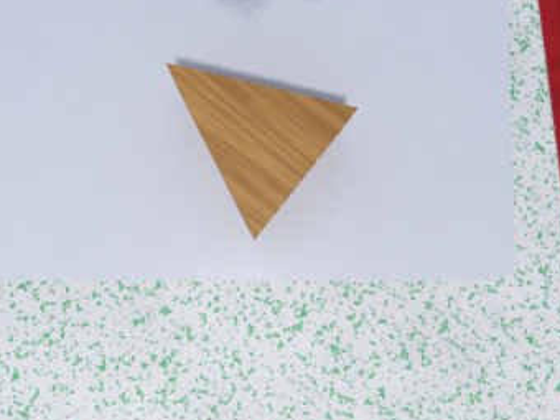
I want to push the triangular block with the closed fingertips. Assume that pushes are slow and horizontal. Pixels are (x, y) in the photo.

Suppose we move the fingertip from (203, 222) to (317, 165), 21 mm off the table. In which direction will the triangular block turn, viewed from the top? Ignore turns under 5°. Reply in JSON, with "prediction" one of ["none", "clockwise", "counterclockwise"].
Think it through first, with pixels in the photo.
In the photo, it goes mostly right.
The center of mass is at (258, 146).
The push's line passes below the center of mass.
Pushing right, below the center of mass, turns it counterclockwise.
Answer: {"prediction": "counterclockwise"}
